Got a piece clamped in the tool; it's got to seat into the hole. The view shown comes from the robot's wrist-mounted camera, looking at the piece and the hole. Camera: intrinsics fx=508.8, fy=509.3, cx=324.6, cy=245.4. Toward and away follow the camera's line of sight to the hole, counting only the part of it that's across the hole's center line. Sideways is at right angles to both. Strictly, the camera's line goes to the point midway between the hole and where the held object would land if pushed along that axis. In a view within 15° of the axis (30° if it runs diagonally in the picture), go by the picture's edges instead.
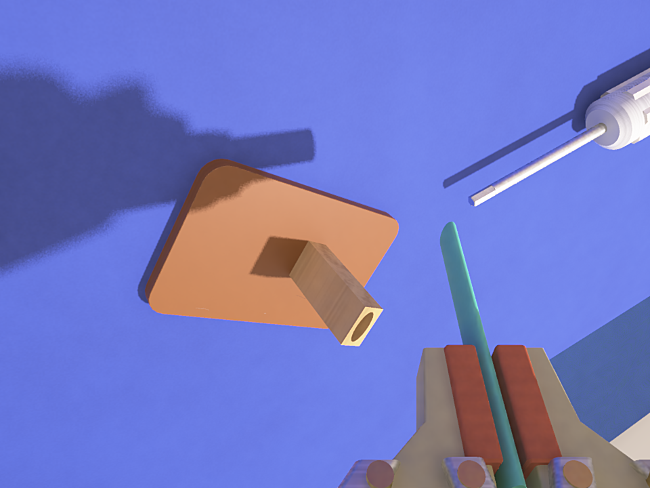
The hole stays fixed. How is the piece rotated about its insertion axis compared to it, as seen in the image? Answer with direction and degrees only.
counterclockwise 35 degrees
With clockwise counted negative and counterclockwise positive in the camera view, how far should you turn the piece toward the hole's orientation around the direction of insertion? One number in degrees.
-35°
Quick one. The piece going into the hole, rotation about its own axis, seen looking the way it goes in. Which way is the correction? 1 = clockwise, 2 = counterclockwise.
1
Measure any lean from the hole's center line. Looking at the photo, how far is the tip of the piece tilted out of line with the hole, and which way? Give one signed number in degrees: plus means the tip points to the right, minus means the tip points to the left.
27°
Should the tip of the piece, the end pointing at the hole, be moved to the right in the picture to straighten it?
No
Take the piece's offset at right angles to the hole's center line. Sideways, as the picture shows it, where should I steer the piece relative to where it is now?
Further left
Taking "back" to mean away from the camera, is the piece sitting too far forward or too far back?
too far forward
